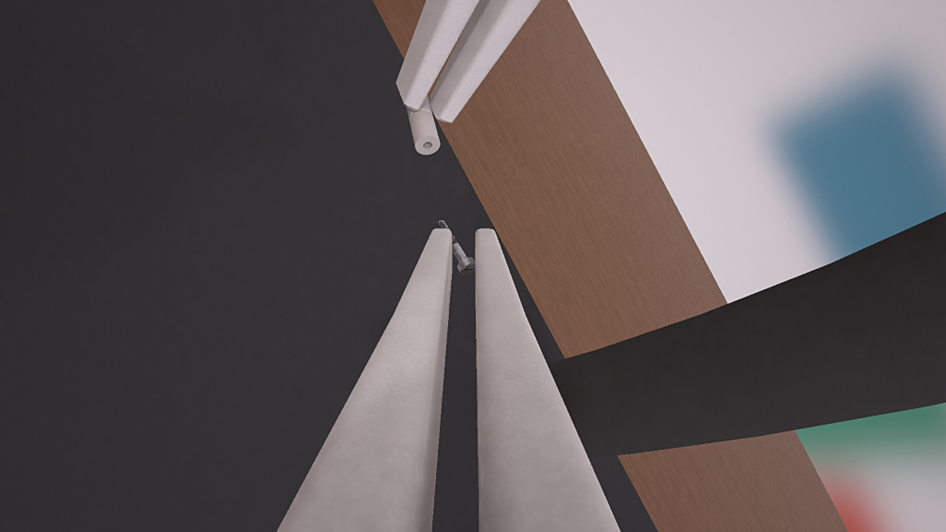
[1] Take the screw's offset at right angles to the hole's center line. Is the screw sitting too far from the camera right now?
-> Yes

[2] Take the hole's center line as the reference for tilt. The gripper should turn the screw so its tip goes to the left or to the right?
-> So the tip goes to the right.

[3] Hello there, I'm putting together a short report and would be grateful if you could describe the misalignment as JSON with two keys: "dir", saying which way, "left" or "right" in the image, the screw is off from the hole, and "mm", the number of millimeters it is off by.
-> {"dir": "left", "mm": 2.0}
